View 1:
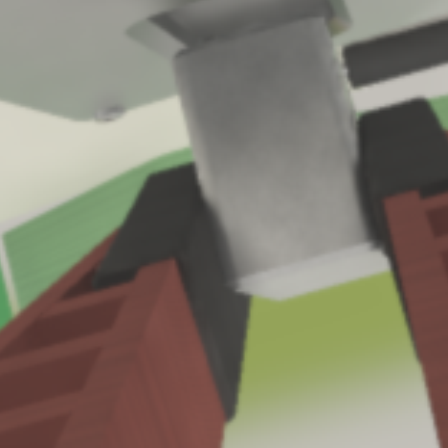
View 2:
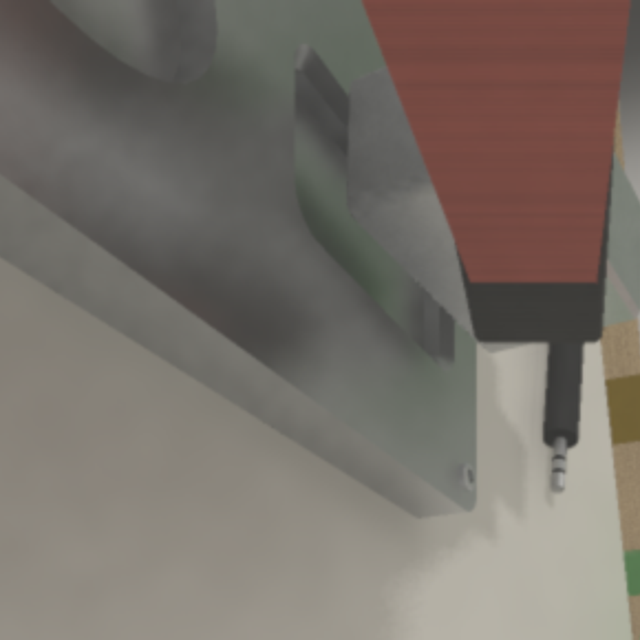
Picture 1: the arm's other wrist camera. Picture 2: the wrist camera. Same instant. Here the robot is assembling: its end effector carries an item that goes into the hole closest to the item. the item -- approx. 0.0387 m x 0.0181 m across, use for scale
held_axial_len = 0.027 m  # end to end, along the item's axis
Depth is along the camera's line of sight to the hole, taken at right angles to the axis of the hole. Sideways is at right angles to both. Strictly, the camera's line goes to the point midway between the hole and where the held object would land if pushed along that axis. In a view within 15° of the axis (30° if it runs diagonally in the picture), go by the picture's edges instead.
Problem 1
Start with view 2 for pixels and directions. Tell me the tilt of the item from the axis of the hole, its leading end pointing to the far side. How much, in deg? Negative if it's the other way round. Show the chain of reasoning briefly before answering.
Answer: If it were straight, the item would be seen about 67° from end-on
It's seen about 62° from end-on
Its back end leans 67 - 62 = 5° to the near side, so its leading end points to the far side
Answer: 5

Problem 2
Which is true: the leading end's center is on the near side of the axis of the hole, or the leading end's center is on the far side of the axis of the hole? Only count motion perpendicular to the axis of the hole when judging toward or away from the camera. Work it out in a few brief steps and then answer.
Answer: View 2: leading end at (426, 235), hole at (387, 231)
View 1: leading end at (267, 68), hole at (252, 29)
Let g be the gap along the axis, d the offset away from view 2's camera, and s the offset downward in view 2
s ≈ 1.6 mm
In view 2 it looks 5.5 mm out along the axis: 0.91 g + 0.42 d = 5.5
In view 1 it looks 0.4 mm across the axis (right is positive): 0.67 d - 0.74 s = 0.4
Solving: g = 5.0 mm, d = 2.4 mm
Answer: far side

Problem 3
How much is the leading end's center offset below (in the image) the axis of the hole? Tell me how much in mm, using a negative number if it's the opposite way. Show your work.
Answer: Leading end at (426, 235), hole at (387, 231)
Gap along the axis ≈ 4.9 mm
Pushed straight in, it lands at (397, 242)
Its miss has a component of 13.2 px toward the bottom of the picture
Scale that way ≈ 8.14 px/mm
Offset = 13.2 / 8.14 = 1.6 mm
Answer: 1.6

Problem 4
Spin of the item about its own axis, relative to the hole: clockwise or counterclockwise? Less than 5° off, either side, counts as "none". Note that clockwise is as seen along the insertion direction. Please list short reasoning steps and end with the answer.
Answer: Across its leading end, its midline runs from (425, 290) to (428, 181)
Matched to the hole, that would run from (426, 291) to (427, 180)
So it's rolled about 1° clockwise
Answer: none

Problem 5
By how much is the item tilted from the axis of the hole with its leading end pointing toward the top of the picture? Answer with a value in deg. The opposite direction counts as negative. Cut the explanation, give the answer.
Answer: -3

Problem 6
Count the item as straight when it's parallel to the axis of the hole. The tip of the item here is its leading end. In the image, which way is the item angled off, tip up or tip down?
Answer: Tip down

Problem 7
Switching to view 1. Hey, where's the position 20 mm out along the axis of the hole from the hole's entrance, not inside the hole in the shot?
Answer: (296, 182)

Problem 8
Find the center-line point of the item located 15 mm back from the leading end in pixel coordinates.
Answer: (297, 181)

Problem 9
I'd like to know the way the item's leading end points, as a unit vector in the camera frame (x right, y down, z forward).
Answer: [-0.26, -0.94, 0.24]

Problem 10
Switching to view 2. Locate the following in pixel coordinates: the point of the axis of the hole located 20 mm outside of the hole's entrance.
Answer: (514, 200)

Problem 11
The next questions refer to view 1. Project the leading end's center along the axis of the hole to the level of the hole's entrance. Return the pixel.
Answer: (257, 32)

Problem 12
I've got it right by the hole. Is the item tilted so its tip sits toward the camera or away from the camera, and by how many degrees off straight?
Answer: Tip away from the camera, 5°

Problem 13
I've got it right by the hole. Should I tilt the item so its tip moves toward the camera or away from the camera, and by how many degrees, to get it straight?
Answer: Tip toward the camera, 5°
